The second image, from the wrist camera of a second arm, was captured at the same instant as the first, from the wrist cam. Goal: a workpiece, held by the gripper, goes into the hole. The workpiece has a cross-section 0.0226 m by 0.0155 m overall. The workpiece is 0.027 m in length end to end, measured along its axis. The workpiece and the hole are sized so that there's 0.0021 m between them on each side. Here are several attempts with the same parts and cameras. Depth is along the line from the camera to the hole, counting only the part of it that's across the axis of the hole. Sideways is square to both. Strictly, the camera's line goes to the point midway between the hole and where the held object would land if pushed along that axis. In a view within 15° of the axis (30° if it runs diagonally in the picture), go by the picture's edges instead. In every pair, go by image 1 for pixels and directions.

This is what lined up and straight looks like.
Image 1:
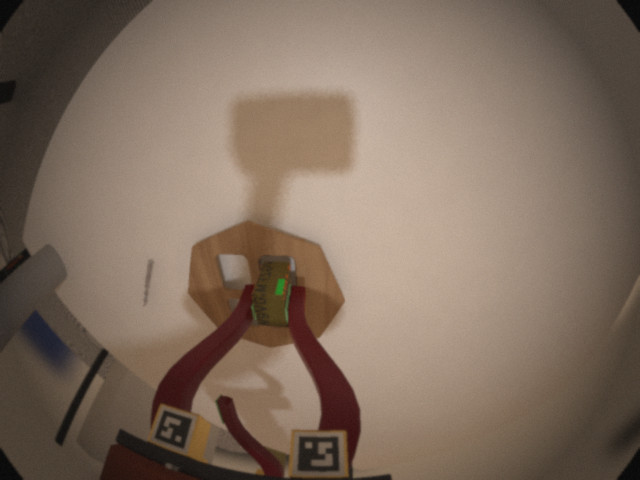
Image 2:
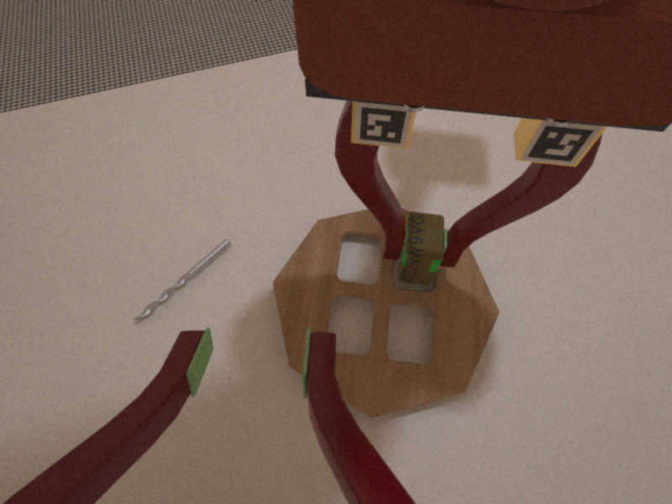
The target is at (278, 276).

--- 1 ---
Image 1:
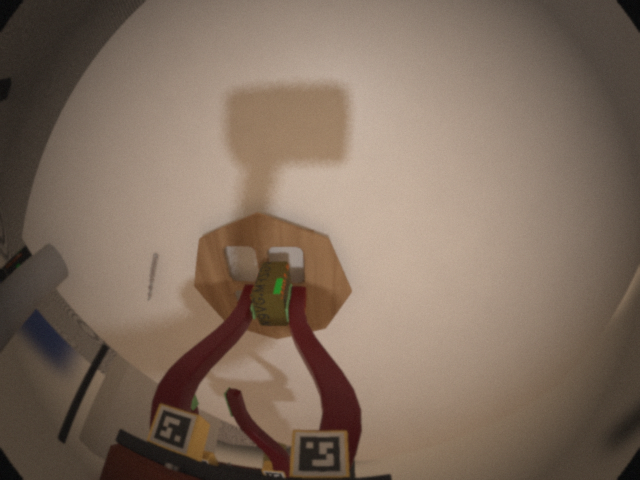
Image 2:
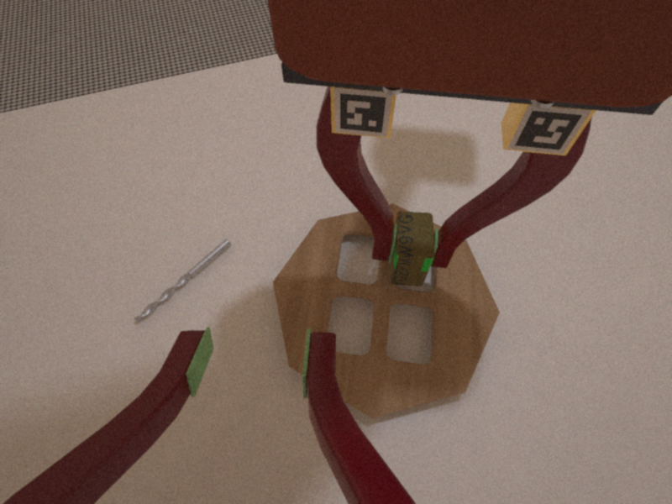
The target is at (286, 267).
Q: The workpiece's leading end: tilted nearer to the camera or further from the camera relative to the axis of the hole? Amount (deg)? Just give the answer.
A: further, 1.8 degrees
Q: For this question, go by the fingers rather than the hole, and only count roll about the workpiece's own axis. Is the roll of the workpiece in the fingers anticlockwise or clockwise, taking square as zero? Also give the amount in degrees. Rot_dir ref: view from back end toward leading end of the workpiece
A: anticlockwise, 4.3 degrees
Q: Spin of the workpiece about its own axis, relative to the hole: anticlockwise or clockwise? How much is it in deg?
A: anticlockwise, 4.3 degrees
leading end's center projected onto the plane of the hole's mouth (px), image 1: (279, 271)
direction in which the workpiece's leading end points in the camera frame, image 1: [0.01, -0.49, 0.87]
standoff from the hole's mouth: 5.1 mm

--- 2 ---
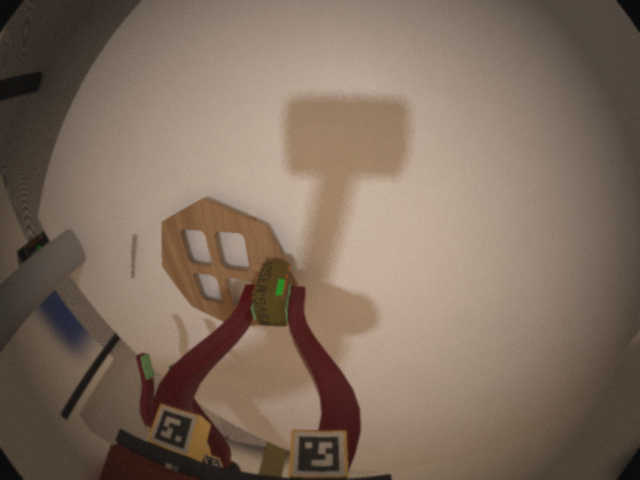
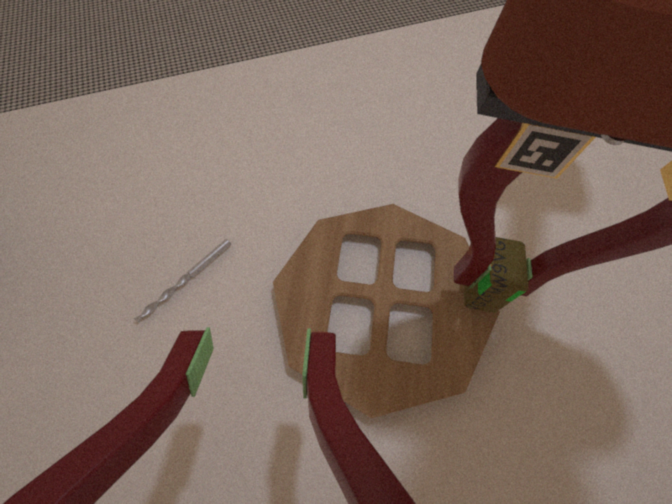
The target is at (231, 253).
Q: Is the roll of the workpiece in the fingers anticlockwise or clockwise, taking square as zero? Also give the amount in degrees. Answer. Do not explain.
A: 0.0 degrees
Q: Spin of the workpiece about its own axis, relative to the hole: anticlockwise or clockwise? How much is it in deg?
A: 0.0 degrees
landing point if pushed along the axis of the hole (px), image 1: (280, 272)
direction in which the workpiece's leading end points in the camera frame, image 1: [0.00, -0.50, 0.87]
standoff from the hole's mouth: 4.9 mm

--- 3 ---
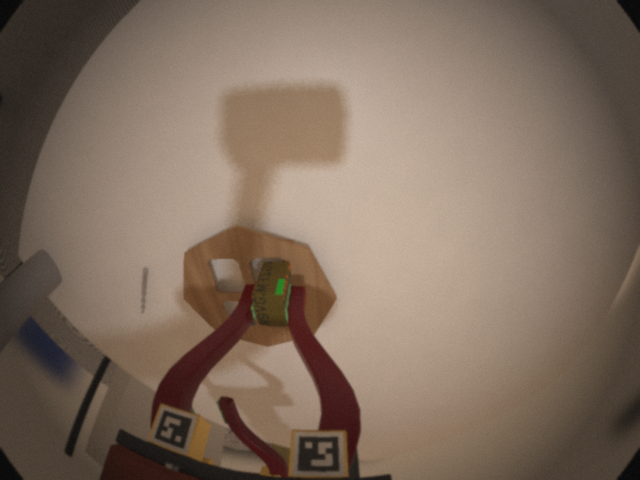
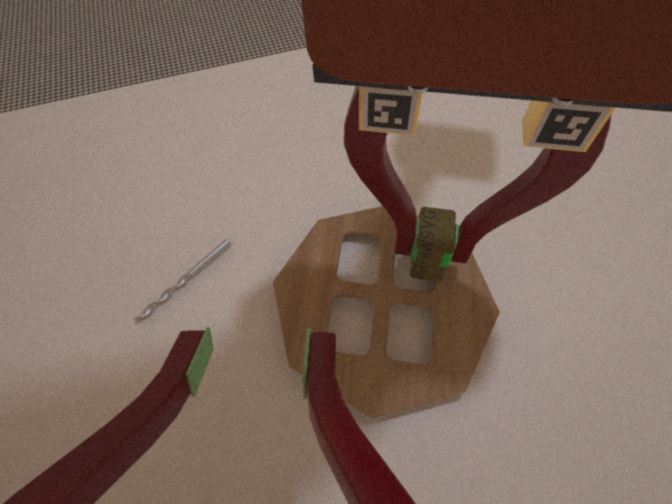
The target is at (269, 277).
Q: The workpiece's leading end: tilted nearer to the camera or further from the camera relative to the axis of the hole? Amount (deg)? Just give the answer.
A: further, 0.9 degrees
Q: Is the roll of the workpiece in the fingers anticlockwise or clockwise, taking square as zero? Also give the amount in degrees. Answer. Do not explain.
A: 0.0 degrees
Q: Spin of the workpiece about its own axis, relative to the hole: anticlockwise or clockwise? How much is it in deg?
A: clockwise, 2.0 degrees
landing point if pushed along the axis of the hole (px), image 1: (278, 274)
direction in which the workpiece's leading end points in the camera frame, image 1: [0.01, -0.49, 0.87]
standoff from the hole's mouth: 2.4 mm
